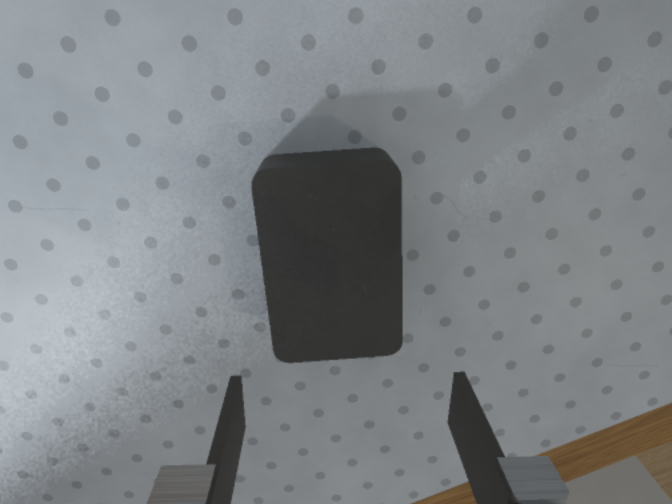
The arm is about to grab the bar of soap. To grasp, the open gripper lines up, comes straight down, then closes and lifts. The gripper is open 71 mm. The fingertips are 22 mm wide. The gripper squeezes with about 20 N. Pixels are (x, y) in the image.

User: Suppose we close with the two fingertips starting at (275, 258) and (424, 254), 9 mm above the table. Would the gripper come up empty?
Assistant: Yes.
